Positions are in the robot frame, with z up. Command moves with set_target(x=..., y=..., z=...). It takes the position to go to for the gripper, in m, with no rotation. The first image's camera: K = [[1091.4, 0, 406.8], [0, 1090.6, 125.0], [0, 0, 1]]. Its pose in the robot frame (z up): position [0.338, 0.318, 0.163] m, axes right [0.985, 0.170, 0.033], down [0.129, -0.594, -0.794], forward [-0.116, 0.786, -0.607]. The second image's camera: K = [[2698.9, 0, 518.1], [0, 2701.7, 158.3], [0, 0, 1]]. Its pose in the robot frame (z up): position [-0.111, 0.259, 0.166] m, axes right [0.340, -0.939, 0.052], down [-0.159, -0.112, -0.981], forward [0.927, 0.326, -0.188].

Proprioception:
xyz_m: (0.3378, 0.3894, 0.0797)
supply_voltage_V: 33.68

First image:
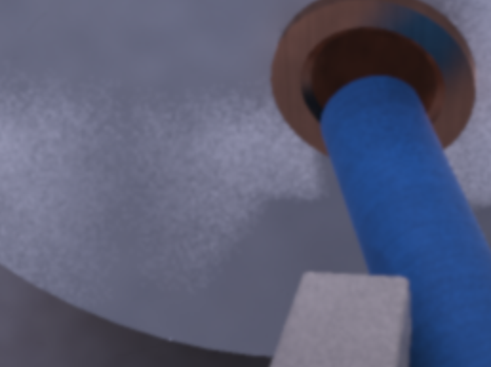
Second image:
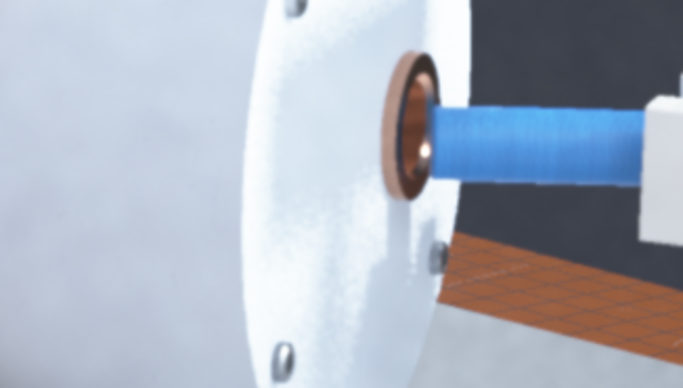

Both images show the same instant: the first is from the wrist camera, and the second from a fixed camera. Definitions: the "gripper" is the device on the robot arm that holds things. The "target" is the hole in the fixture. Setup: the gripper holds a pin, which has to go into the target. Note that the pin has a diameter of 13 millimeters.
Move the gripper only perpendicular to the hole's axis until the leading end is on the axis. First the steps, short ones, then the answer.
Now at (0.3378, 0.3894, 0.0797)
Move by (-0.0001, 0.0000, 0.0026)
x: 0.3378 - 0.0001 = 0.3377
y: 0.3894 + 0.0000 = 0.3894
z: 0.0797 + 0.0026 = 0.0823
Answer: set_target(x=0.3377, y=0.3894, z=0.0823)
